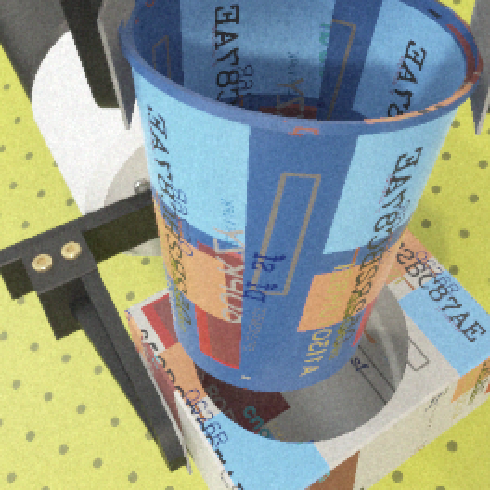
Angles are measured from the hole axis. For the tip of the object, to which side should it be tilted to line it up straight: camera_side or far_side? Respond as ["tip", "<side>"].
["tip", "far_side"]
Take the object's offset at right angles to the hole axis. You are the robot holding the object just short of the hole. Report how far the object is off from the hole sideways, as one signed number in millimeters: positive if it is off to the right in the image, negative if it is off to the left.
-7.5 mm
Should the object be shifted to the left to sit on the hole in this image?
No
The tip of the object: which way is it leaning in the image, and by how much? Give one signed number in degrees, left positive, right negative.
5°
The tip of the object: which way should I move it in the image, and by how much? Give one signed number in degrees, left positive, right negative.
-5°
